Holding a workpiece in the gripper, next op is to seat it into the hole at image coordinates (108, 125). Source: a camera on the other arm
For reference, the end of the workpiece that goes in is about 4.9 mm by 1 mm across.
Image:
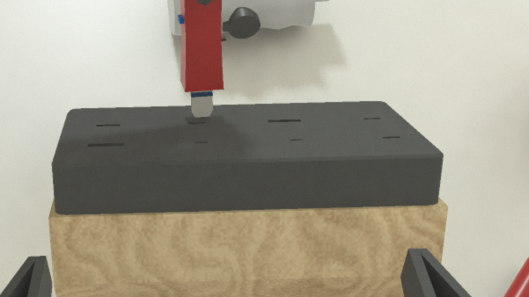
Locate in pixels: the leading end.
[202, 116]
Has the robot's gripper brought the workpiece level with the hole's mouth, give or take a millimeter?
yes
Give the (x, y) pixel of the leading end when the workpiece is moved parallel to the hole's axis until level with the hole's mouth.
[202, 117]
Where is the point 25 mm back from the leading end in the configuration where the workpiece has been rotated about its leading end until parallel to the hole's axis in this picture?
[202, 6]
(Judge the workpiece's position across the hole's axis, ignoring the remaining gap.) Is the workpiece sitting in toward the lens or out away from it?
out
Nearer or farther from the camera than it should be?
farther
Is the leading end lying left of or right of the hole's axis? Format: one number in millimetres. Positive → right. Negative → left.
22
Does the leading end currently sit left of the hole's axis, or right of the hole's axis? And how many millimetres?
right, 22 mm
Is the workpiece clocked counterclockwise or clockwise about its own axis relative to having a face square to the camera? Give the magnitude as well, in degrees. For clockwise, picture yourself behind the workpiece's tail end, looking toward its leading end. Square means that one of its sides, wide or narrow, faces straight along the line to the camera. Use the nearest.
counterclockwise, 9°
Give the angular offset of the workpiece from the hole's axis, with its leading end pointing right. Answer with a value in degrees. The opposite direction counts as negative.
1
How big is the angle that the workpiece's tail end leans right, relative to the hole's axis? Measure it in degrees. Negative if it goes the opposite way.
-1
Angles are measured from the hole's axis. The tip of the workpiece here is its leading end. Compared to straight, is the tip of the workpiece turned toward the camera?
No
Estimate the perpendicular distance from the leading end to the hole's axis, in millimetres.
22 mm
